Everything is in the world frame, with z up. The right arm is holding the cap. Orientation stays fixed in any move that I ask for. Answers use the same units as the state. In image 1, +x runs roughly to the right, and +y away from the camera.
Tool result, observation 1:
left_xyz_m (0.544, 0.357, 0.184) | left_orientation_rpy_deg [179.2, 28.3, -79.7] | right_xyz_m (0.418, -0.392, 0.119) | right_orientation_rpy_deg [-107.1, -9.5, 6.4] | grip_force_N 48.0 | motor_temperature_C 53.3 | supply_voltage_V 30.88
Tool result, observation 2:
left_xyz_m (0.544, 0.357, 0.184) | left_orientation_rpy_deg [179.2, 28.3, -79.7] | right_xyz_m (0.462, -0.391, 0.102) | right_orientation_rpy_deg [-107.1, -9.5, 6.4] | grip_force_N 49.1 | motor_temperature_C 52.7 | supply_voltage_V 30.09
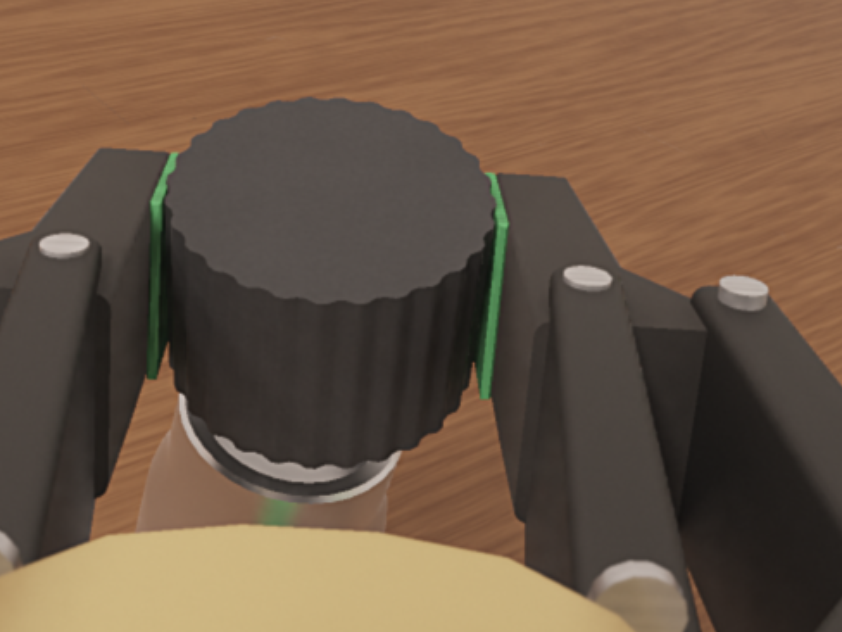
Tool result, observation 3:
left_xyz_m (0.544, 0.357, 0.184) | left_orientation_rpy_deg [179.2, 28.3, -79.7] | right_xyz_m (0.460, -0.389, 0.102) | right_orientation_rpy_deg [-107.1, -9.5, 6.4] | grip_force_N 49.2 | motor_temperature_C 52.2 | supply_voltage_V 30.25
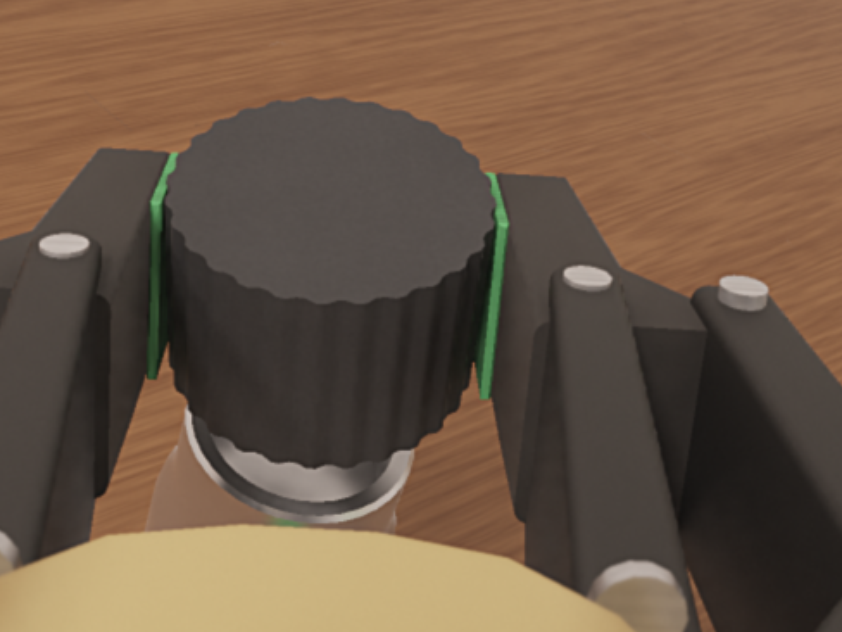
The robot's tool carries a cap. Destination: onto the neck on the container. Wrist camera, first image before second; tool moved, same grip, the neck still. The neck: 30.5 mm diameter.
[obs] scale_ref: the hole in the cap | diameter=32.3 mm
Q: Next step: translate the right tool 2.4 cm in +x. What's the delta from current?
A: (0.024, 0.000, 0.000)
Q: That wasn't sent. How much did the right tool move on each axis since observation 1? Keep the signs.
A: (0.042, 0.003, -0.017)
